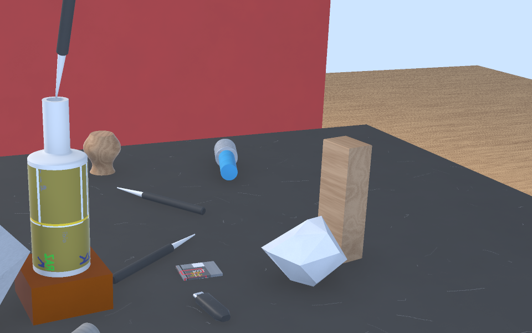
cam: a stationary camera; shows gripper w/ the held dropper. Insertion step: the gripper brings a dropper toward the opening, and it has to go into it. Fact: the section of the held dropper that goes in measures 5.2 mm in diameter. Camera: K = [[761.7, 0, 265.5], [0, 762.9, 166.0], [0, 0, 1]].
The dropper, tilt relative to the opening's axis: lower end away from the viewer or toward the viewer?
away
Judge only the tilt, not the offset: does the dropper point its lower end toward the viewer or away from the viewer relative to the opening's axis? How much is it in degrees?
20° away
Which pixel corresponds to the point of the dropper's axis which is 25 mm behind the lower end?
(60, 66)
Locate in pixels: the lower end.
(56, 98)
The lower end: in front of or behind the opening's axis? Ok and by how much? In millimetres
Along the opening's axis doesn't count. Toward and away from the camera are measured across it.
Hard to tell from this view: probably between 3 mm in front and 10 mm behind. A closer look or another angle would help.
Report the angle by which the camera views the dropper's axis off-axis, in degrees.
58
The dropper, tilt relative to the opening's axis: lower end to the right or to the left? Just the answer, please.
left
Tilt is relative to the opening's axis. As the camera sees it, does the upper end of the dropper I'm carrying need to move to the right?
No
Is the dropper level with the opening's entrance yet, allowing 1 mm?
yes
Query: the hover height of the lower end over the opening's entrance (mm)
0
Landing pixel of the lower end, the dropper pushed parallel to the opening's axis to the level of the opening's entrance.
(56, 99)
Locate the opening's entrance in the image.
(55, 99)
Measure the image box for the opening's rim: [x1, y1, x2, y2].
[46, 97, 64, 101]
